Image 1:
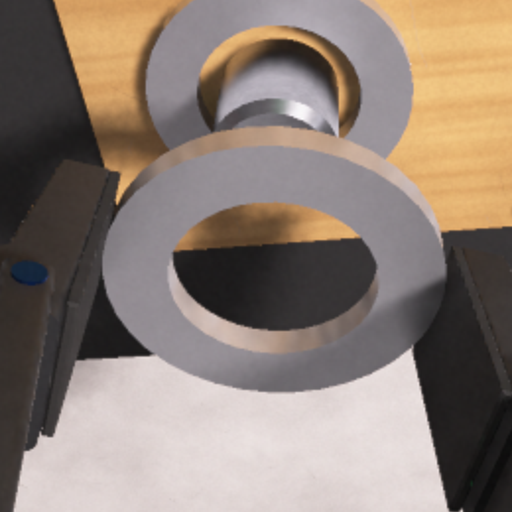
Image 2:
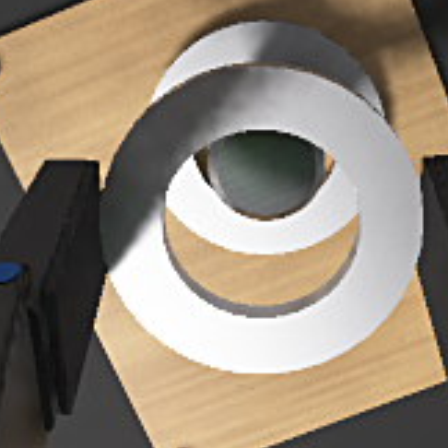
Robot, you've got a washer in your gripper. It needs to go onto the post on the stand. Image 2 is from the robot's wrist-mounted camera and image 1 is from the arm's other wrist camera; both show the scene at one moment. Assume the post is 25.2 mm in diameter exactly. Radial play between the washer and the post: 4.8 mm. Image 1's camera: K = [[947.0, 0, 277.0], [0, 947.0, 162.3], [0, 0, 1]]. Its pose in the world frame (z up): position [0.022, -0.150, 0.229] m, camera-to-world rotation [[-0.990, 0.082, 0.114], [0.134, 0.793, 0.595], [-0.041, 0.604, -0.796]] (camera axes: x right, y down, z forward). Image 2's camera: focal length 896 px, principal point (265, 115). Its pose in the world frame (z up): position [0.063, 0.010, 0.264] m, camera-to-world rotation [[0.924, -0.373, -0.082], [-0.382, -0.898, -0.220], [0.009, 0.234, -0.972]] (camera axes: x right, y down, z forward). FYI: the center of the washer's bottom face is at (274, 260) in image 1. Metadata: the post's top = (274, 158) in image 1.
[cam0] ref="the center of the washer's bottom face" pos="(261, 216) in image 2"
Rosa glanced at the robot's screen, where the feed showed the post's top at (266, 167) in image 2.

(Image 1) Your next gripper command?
It's lined up and straight, so guide it straight on.
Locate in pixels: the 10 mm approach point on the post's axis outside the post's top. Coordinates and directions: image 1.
(272, 191)
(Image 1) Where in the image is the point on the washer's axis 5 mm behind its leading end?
(273, 281)
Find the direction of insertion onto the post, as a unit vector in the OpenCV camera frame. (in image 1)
[0.04, -0.60, 0.80]
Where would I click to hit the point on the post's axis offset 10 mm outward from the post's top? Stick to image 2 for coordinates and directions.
(267, 182)
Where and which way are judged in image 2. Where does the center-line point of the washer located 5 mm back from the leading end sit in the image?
(261, 225)
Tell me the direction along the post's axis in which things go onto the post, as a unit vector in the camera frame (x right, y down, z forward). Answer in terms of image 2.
[-0.01, -0.23, 0.97]
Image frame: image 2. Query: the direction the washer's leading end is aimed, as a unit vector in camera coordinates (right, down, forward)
[0.00, -0.22, 0.97]
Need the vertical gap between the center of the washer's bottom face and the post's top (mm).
28.8 mm
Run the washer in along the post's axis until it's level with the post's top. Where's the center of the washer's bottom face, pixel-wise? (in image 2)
(260, 169)
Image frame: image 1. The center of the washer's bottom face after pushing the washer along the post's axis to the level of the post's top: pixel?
(281, 158)
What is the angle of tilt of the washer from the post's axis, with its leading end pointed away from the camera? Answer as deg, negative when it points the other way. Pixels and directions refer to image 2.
1
